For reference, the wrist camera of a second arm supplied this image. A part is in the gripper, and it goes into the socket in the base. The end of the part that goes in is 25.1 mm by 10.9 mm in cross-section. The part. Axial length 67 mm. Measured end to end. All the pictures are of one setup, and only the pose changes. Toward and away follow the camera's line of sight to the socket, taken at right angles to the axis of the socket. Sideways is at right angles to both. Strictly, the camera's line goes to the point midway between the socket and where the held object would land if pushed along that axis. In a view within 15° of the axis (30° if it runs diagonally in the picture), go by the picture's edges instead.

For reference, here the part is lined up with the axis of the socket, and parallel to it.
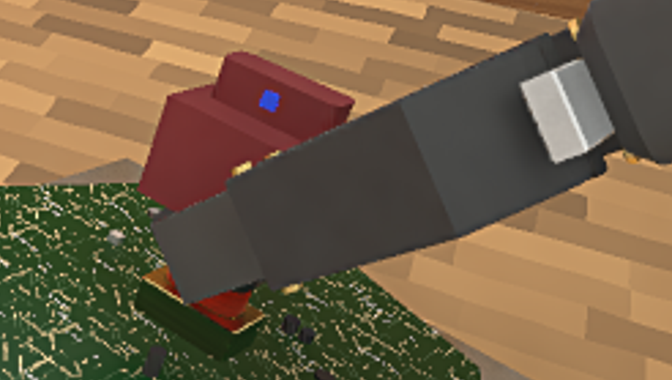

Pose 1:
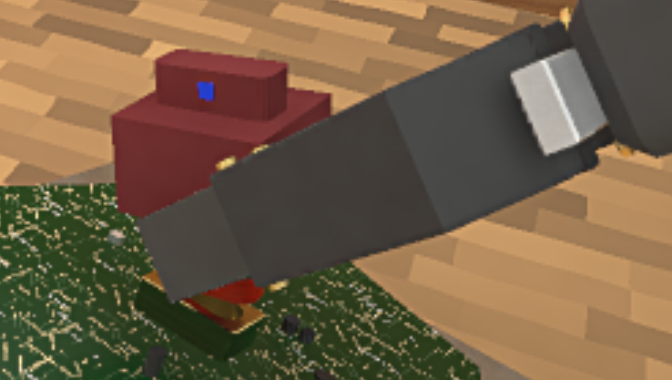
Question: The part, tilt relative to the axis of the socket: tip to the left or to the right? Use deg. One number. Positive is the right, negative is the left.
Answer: 19

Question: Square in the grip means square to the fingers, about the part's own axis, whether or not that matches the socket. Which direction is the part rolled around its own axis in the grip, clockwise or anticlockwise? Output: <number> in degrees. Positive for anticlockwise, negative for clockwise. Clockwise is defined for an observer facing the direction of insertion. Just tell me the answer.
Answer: -2
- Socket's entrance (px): (203, 294)

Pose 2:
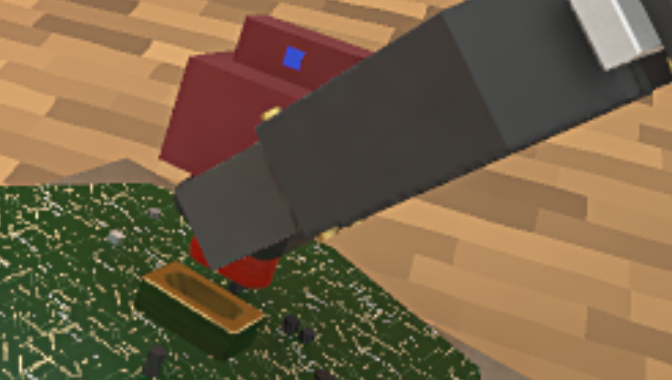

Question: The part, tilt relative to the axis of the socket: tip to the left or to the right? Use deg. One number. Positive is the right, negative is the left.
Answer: 2

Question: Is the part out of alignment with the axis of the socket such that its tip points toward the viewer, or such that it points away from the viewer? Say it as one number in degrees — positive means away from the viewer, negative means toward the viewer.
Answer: -3

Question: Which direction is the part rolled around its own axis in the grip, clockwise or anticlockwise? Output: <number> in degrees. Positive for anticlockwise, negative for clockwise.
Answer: 0

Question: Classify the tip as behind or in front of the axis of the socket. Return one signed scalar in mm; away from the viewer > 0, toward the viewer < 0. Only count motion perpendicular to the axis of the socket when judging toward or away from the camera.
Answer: -0.7
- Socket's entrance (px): (203, 294)

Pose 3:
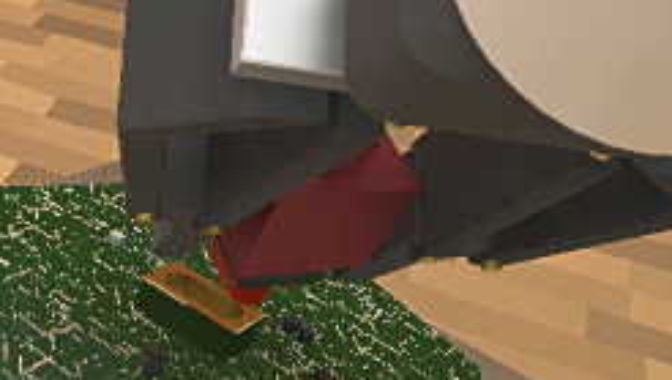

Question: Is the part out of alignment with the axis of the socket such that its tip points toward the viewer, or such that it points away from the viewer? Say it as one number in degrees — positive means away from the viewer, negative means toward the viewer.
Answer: 20

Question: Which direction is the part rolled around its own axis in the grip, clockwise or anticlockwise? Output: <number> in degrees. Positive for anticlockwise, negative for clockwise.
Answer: 14

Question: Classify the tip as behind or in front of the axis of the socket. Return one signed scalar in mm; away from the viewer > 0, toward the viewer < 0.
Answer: -2.2
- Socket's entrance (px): (203, 294)

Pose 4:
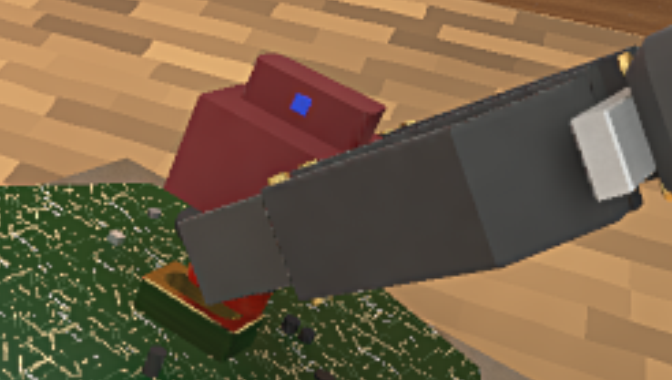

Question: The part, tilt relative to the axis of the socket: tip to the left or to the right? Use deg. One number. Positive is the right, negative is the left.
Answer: -2

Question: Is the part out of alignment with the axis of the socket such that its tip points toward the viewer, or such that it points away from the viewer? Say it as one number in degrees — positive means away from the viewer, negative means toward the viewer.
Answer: 1

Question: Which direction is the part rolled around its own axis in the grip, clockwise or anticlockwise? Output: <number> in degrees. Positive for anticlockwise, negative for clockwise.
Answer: 0

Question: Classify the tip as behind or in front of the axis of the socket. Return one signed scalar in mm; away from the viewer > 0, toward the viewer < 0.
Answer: 4.2
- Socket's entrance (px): (203, 294)
